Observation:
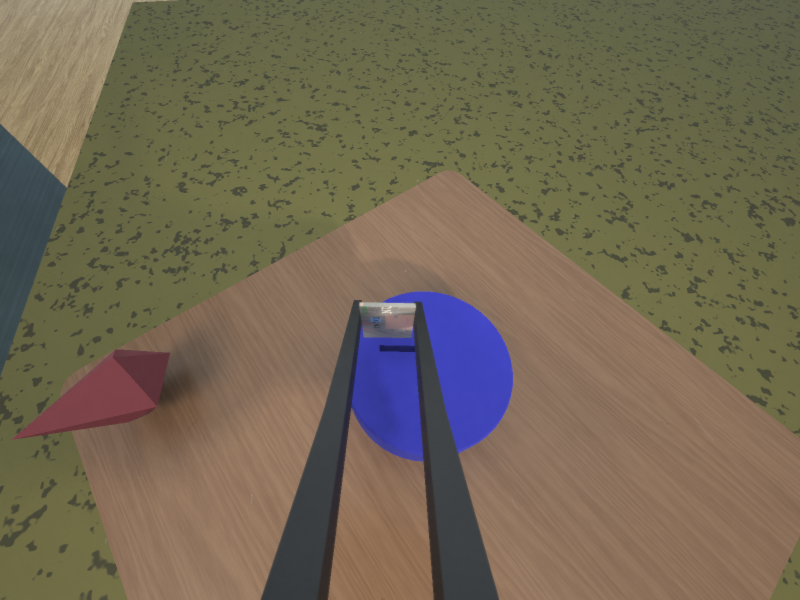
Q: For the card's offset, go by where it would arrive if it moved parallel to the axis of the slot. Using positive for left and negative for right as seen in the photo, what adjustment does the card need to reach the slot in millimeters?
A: -8.8 mm
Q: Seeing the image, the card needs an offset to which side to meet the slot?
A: The right
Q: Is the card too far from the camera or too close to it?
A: Too far from the camera, by 2.6 mm.
